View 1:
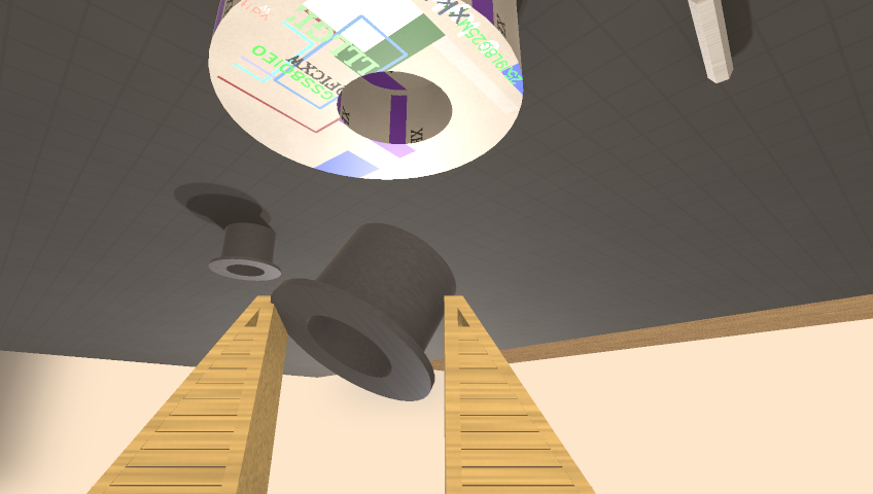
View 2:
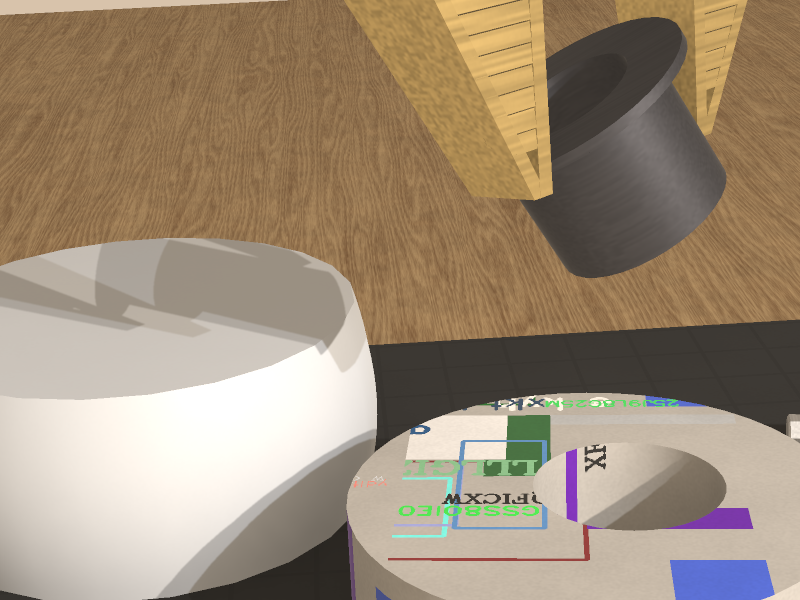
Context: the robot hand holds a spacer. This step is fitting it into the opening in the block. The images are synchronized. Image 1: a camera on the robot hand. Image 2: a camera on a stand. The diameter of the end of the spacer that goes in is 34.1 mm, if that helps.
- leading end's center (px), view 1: (401, 268)
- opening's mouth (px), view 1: (395, 111)
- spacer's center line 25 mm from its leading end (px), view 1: (354, 338)
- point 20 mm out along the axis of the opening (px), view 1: (393, 165)
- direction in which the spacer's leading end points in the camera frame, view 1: [0.43, -0.68, 0.59]
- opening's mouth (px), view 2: (628, 484)
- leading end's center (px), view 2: (642, 216)
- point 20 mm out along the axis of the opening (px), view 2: (629, 389)
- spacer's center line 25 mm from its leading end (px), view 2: (574, 109)
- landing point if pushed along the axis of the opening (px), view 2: (640, 477)
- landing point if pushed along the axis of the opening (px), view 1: (406, 111)

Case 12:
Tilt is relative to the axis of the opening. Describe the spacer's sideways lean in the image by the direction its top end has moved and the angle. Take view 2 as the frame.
Left, 29°

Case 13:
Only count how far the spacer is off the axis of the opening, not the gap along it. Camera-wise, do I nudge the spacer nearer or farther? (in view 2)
nearer

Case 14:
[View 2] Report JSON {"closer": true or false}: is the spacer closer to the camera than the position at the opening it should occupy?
{"closer": false}

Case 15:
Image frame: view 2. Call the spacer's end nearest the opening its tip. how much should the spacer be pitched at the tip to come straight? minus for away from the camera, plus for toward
+12°

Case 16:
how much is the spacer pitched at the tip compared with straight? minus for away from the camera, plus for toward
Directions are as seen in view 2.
-12°
